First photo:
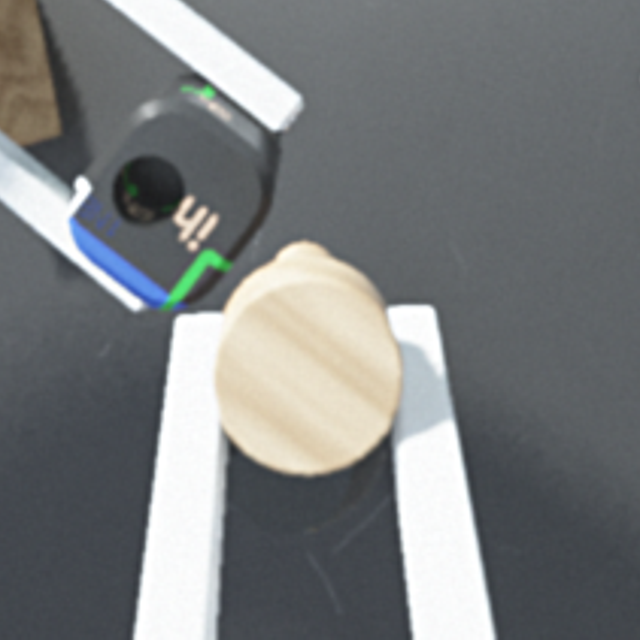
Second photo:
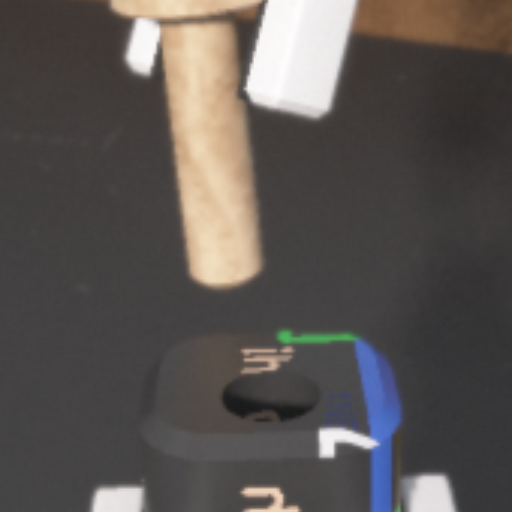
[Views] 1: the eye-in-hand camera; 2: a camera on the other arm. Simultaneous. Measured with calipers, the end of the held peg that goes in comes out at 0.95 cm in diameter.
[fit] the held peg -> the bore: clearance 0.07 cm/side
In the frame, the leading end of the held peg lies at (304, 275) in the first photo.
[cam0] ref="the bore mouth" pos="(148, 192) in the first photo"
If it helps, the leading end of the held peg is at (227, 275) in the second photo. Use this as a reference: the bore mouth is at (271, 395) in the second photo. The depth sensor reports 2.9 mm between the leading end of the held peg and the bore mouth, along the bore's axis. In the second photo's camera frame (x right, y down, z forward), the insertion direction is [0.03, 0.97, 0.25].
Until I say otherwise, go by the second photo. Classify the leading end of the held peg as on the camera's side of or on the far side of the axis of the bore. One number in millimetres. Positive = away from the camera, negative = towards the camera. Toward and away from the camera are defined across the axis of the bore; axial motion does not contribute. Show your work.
The second photo: tip at (227, 275), bore at (271, 395)
The first photo: tip at (304, 275), bore at (148, 192)
Let g be the gap along the axis, d the offset away from the second photo's camera, and s the offset to the right in the second photo
s ≈ -4.6 mm
In the second photo it looks 15.1 mm out along the axis: 0.87 g + 0.5 d + 0.01 s = 15.1
In the first photo it looks 25.4 mm across the axis (right is positive): 1.0 d - 0.04 s = 25.4
Solving: g = 2.9 mm, d = 25.2 mm
=> +25.2
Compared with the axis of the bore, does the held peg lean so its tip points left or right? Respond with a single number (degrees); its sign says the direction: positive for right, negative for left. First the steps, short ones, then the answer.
Tip at (227, 275)
30 mm back along its center line: (201, 52)
If it were straight, that would be at (218, 49)
The difference has a component of 16.5 px left
At about 8.18 px/mm, that's 16.5 / 8.18 = 2.0 mm
Its back end leans asin(2.0 / 30) = 4° that way, so its tip points right
=> +4
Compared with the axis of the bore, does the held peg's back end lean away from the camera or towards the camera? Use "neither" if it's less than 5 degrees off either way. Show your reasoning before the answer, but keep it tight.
If it were straight, the held peg would be seen about 66° from end-on
It's seen about 64° from end-on
Its back end leans 66 - 64 = 2° towards the camera, so its tip points away from the camera
=> neither
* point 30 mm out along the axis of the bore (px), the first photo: (111, 246)
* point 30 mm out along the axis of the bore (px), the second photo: (262, 130)
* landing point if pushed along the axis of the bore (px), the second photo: (228, 295)
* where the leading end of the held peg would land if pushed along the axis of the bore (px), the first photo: (305, 269)
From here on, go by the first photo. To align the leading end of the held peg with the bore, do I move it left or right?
left
